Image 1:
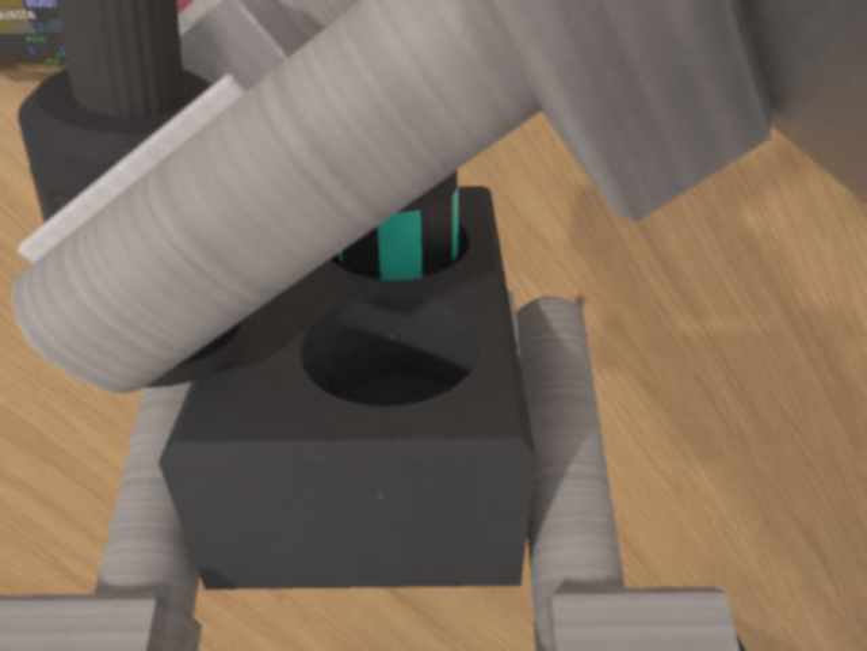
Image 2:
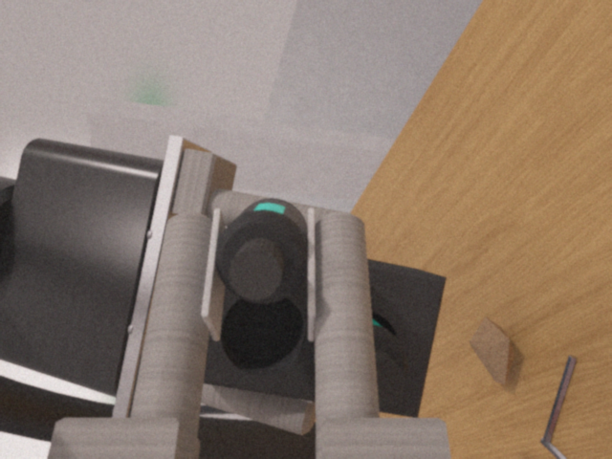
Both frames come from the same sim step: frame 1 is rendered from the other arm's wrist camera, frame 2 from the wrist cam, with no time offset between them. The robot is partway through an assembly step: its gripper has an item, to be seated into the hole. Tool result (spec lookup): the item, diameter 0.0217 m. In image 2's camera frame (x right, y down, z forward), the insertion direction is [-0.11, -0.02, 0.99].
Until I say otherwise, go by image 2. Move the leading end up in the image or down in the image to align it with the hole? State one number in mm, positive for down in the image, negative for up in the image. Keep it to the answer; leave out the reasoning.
31.3
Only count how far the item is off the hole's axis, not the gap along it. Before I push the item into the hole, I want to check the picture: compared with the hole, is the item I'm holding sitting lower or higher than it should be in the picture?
higher
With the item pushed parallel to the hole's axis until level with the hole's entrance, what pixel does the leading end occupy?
x=271, y=232
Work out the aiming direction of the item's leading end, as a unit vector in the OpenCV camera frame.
[0.01, -0.17, 0.99]
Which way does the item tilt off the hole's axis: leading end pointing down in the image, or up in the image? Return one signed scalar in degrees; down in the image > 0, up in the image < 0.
-8
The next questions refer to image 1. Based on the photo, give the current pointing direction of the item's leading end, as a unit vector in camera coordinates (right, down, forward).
[-0.16, 0.74, 0.65]
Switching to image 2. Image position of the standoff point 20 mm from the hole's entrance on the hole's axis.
x=265, y=351
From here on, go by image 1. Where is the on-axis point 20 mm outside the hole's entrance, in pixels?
x=383, y=223
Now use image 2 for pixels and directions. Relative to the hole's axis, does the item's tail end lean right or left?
left
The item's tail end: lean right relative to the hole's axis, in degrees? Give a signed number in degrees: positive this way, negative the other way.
-7
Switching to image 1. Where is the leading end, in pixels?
x=164, y=340
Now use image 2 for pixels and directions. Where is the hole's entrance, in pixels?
x=263, y=333
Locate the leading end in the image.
x=272, y=233
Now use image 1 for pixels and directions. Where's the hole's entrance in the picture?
x=390, y=344
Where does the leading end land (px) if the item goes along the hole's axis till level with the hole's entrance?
x=171, y=363
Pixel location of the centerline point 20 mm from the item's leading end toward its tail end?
x=147, y=219
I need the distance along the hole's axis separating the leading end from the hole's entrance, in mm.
4.3
